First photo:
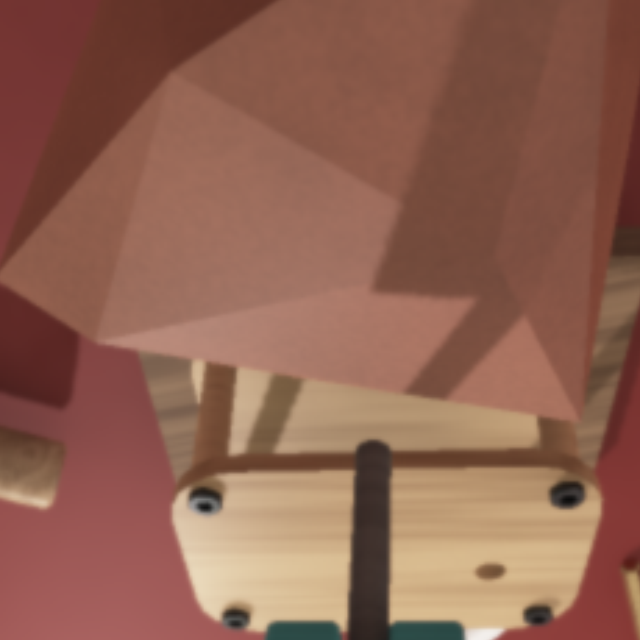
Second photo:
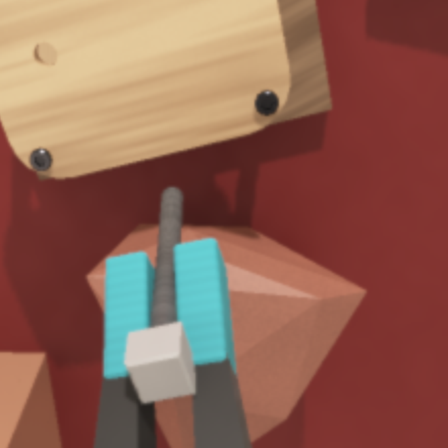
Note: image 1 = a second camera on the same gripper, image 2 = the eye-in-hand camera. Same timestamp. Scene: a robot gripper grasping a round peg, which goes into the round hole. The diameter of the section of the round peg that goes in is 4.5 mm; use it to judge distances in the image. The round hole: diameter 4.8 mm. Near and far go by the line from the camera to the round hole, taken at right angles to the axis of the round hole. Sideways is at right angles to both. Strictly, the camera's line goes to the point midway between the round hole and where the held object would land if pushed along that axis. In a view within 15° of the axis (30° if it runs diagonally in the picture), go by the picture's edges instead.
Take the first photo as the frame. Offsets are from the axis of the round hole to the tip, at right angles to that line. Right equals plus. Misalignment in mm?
-14.7 mm
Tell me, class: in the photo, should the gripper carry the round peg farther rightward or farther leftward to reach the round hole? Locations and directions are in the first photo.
It should carry it farther rightward.
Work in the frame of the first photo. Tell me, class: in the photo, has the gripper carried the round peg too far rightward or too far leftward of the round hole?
It has carried it too far leftward.
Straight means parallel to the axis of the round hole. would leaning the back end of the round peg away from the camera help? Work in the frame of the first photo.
yes
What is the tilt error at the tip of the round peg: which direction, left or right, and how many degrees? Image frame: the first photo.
Right, 2°
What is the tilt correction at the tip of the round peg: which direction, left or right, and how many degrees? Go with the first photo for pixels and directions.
Left, 2°
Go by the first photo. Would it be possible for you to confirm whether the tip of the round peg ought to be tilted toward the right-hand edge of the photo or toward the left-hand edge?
It ought to be tilted toward the left-hand edge.
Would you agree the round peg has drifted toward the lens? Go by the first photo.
Yes
